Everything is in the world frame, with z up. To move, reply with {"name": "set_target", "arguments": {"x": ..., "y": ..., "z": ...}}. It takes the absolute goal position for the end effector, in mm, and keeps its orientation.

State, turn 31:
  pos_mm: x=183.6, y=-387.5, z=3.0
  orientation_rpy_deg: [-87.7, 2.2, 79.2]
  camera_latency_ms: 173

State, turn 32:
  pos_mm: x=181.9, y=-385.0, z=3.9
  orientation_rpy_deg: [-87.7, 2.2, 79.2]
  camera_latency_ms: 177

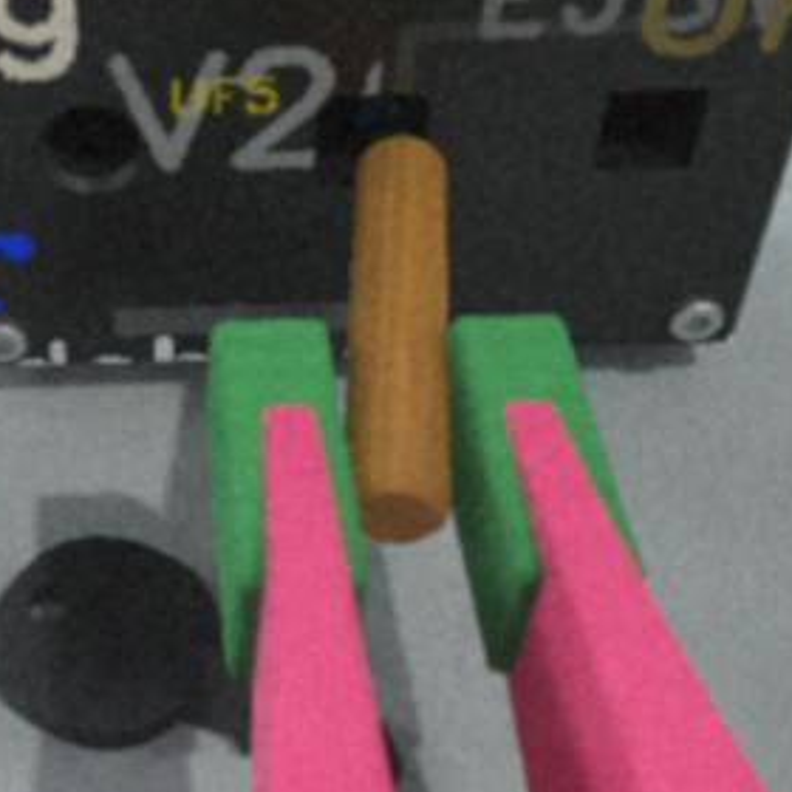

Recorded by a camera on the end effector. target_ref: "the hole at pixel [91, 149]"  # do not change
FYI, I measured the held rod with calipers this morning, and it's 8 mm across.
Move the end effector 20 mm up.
{"name": "set_target", "arguments": {"x": 181.9, "y": -385.0, "z": 23.9}}
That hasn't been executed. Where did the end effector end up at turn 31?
x=183.6, y=-387.5, z=3.0
